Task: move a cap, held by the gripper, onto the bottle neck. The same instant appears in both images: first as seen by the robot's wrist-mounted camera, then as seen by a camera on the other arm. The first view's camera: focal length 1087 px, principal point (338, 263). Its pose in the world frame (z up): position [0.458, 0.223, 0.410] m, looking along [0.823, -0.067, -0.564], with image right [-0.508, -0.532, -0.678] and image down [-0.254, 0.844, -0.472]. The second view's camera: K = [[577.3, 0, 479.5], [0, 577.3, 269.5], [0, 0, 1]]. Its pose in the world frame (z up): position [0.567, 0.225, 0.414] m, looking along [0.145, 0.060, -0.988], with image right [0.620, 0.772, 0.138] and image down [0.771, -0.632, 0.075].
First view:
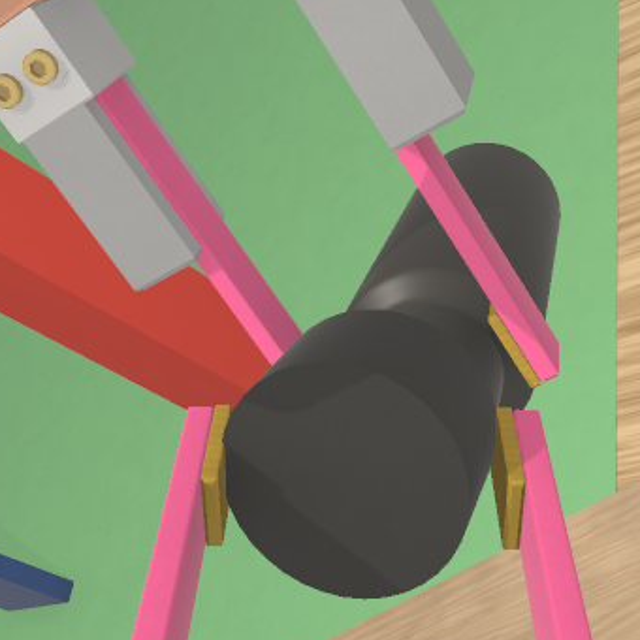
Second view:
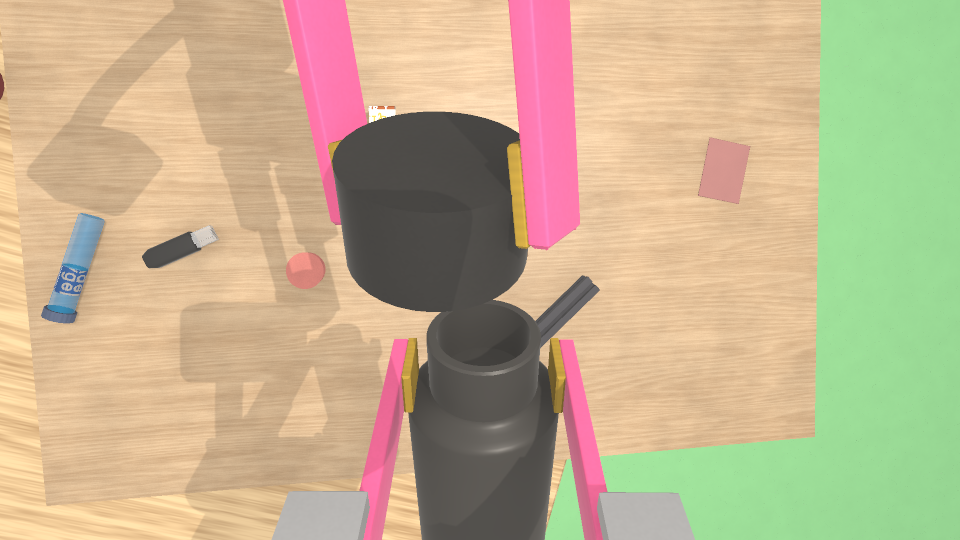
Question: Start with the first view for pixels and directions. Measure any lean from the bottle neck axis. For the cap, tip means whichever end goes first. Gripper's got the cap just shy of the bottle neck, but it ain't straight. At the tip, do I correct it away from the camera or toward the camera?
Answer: Toward
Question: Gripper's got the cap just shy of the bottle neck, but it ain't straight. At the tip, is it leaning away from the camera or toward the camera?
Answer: Away
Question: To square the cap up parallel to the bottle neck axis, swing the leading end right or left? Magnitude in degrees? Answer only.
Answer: Left, 5°
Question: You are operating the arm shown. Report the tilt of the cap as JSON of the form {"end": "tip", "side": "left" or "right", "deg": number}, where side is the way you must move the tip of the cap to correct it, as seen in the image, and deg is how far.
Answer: {"end": "tip", "side": "left", "deg": 5}
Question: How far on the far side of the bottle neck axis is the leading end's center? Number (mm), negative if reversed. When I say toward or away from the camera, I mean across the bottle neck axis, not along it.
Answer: -15
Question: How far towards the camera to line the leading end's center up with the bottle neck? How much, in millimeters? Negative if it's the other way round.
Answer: -15
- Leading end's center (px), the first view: (383, 417)
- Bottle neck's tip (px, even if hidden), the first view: (417, 410)
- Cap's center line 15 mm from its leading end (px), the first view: (351, 467)
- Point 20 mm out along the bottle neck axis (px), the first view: (395, 472)
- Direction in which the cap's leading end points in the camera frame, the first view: [0.31, -0.29, 0.90]
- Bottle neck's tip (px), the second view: (483, 332)
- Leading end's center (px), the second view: (437, 250)
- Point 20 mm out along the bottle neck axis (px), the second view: (483, 261)
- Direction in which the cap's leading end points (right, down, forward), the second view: [-0.04, 0.77, 0.64]
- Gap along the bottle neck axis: 31 mm
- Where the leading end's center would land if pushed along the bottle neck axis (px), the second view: (443, 374)
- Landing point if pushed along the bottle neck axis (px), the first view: (419, 327)
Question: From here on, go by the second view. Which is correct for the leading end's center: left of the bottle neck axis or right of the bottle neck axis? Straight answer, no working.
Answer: Left
